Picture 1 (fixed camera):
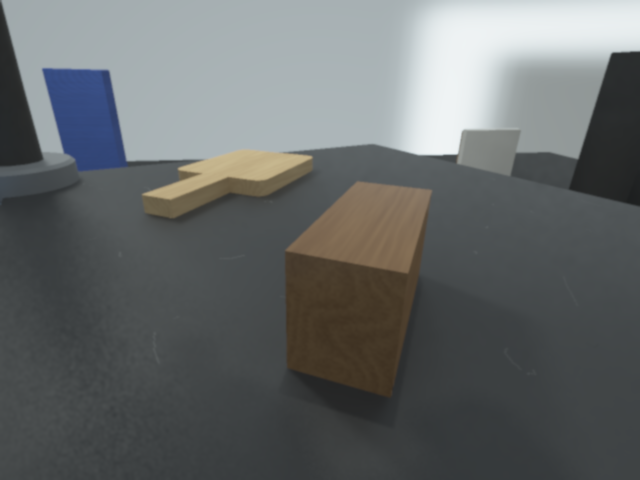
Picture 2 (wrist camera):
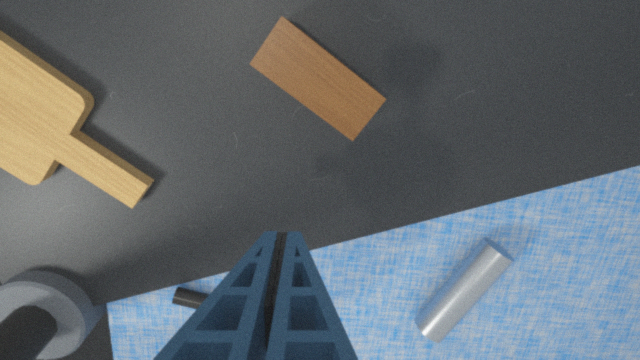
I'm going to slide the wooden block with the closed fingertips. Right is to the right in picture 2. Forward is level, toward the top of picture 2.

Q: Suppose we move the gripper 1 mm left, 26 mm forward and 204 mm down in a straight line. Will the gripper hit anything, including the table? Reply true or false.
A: true
